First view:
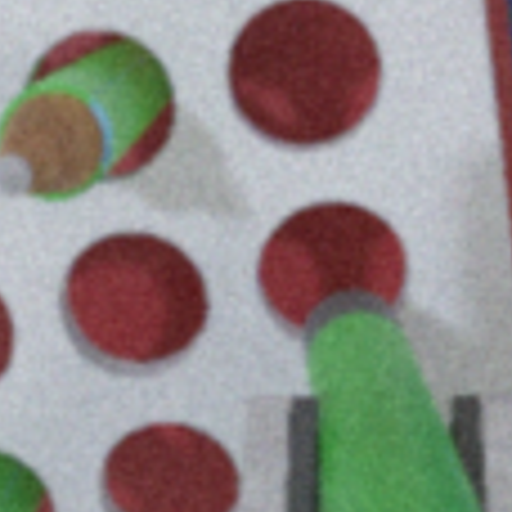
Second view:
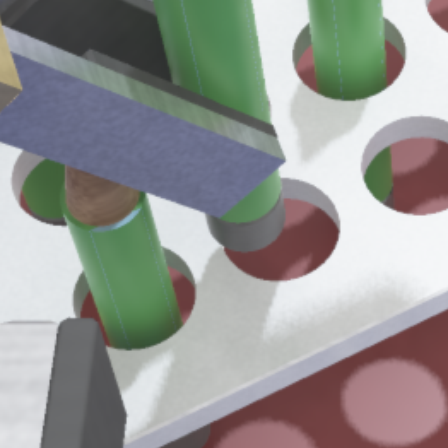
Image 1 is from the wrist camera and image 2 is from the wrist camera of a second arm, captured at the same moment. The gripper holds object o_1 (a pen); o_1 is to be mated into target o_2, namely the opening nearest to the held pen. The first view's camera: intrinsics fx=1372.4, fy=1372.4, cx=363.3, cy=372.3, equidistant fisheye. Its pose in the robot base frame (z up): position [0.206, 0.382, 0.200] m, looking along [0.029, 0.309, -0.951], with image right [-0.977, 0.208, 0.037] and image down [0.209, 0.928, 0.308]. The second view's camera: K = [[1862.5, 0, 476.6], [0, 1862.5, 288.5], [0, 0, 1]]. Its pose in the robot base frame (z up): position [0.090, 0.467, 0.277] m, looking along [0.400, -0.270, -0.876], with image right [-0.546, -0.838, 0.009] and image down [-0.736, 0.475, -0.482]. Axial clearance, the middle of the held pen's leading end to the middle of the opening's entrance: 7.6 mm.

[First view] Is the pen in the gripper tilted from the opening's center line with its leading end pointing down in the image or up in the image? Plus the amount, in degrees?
up, 1 deg

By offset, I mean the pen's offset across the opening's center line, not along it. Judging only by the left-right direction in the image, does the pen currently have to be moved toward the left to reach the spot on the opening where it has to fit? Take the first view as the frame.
Yes

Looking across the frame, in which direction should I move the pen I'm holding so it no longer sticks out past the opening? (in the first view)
To the left.
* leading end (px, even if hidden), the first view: (352, 337)
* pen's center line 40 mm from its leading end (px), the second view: (213, 54)
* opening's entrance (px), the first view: (333, 276)
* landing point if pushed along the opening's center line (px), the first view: (350, 316)
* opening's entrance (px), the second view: (280, 228)
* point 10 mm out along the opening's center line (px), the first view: (335, 300)
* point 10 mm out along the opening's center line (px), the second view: (273, 189)
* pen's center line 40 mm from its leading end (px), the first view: (398, 495)
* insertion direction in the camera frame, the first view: [-0.04, -0.31, 0.95]
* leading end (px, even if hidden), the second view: (246, 220)

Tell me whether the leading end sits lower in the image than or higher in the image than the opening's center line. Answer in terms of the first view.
lower
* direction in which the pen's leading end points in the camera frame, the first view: [-0.09, -0.32, 0.94]
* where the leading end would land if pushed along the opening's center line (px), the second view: (252, 249)

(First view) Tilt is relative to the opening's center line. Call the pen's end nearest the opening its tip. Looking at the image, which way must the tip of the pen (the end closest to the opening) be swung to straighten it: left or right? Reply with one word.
right

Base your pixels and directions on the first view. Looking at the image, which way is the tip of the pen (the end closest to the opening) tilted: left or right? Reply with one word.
left
